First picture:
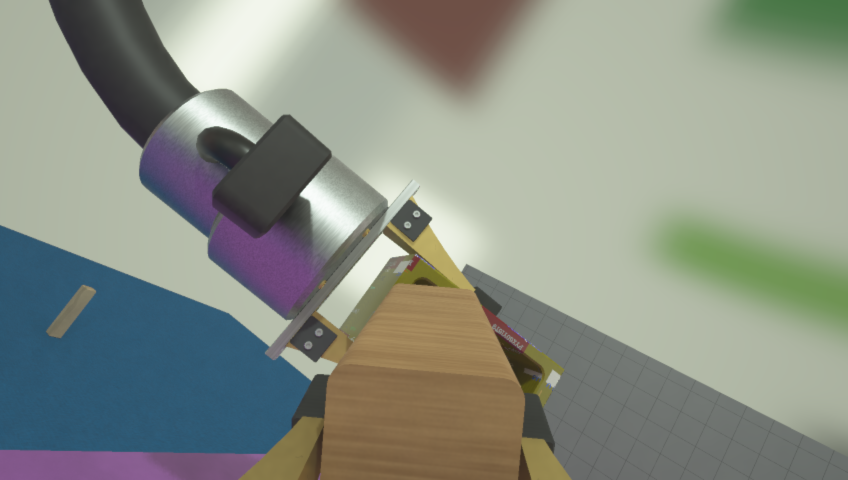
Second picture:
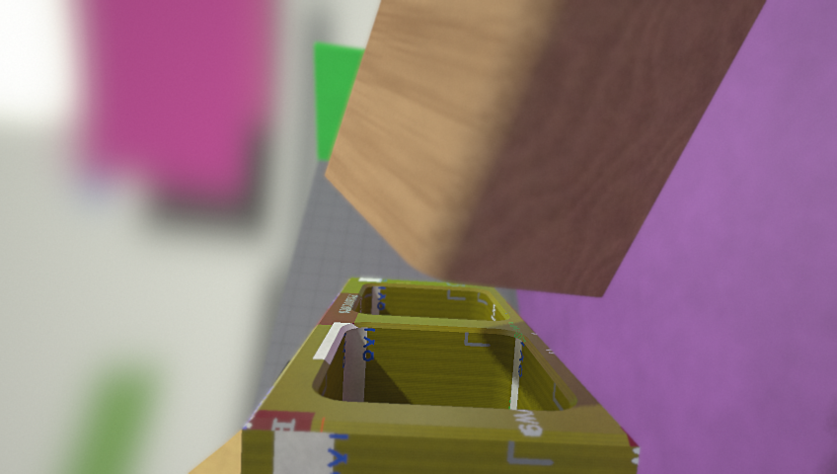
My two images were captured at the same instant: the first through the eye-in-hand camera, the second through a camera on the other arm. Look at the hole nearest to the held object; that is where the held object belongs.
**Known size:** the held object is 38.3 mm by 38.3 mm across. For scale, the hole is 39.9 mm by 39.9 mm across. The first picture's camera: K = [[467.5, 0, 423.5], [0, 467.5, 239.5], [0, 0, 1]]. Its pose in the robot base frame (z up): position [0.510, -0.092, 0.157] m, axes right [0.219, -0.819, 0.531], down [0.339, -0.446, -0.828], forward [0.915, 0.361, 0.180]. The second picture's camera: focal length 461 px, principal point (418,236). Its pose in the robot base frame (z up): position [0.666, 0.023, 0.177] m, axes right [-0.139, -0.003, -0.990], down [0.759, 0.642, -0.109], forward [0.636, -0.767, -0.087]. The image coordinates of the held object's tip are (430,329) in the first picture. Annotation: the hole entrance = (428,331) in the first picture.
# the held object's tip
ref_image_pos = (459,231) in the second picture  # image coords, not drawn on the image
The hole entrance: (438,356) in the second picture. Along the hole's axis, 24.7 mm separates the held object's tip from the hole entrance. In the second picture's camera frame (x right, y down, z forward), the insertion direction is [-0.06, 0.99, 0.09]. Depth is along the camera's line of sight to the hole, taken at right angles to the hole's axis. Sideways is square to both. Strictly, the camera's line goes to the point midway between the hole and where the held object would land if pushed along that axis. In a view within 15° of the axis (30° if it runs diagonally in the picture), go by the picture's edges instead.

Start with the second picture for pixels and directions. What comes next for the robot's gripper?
Tilt the held object's back end 19 deg to the left and 11 deg further from the camera, pivoting on its tip. Roll it 32 deg clockwise, as seen from its back end. Shift the held object 2.2 mm to the left and 8.2 mm further from the camera. Then slide it straight in.
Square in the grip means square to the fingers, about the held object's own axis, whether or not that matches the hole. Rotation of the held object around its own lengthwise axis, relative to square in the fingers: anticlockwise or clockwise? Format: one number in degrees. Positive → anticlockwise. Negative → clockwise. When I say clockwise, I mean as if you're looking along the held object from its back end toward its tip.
0
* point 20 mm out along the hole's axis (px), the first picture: (443,336)
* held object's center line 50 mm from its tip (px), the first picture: (427,363)
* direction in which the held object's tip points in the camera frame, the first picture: [0.03, -0.04, 1.00]
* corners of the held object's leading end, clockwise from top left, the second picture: (317,169), (476,206), (613,299), (424,280)
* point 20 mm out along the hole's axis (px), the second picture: (445,252)
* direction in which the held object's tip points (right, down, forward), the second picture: [-0.36, 0.89, 0.29]
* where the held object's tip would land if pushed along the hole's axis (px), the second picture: (449,373)
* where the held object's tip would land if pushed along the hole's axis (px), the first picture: (414,323)
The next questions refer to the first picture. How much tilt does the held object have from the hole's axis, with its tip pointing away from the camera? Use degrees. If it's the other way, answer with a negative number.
17
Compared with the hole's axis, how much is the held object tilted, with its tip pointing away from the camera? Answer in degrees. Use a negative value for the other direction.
17
